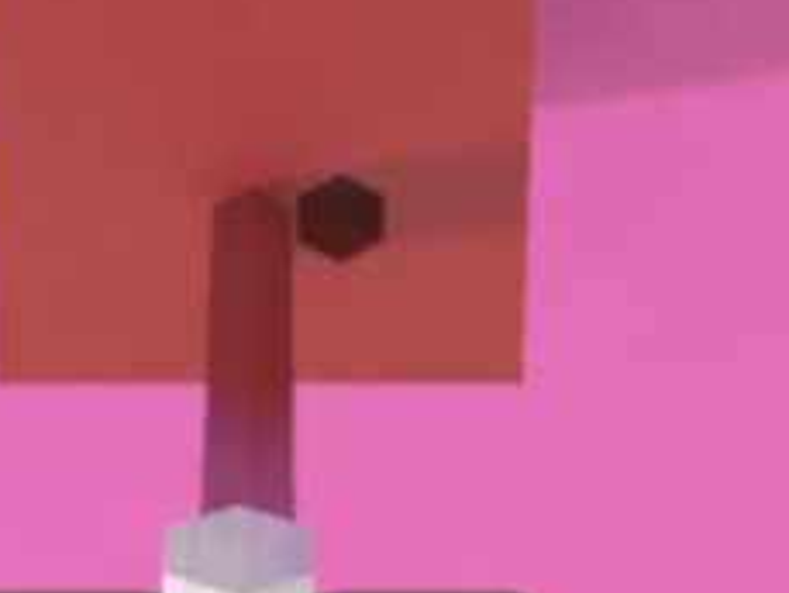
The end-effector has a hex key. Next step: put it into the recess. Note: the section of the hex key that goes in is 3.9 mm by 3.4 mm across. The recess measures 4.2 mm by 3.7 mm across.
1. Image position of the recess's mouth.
(341, 220)
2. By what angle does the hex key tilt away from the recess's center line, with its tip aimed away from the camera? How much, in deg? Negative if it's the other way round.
-1
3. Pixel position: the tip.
(252, 225)
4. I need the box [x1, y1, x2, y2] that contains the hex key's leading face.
[212, 186, 291, 263]
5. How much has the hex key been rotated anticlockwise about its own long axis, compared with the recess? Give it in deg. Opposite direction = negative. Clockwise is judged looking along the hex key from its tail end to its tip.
0
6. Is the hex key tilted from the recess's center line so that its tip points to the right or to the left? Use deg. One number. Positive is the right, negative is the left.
+1
